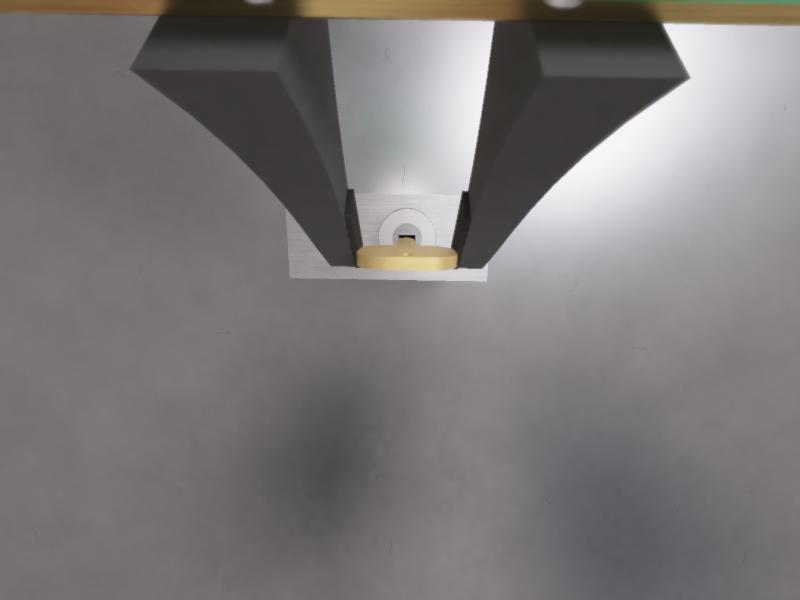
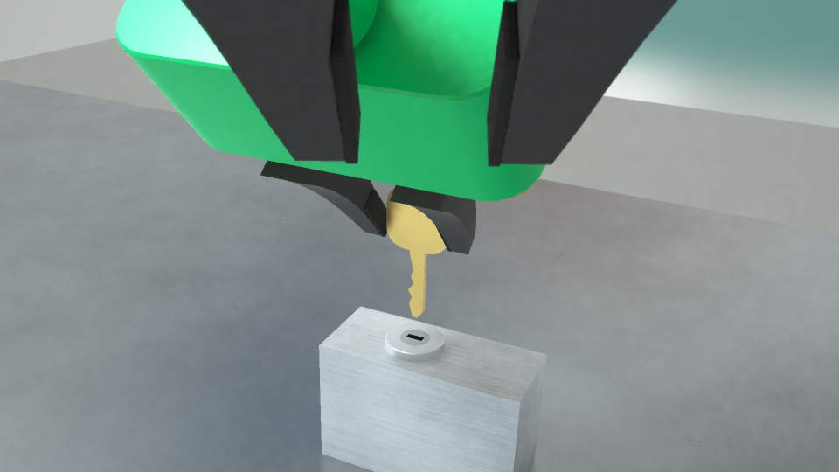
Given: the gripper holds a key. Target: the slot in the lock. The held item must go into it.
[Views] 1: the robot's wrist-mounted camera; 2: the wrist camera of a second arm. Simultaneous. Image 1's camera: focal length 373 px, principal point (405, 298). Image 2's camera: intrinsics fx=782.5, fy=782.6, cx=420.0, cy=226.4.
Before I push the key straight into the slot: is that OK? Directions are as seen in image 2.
Yes. It's lined up and straight, so slide it straight in.
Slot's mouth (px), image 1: (407, 238)
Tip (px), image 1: (407, 240)
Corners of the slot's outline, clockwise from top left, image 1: (398, 234), (415, 235), (415, 241), (398, 241)
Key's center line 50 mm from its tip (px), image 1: (406, 259)
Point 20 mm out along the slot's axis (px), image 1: (407, 243)
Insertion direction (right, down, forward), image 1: [0.01, -0.25, 0.97]
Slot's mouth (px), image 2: (415, 337)
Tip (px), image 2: (415, 315)
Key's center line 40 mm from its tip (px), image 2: (418, 229)
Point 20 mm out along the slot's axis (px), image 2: (416, 296)
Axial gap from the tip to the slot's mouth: 10.6 mm
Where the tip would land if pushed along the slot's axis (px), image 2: (415, 337)
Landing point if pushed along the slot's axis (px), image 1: (407, 238)
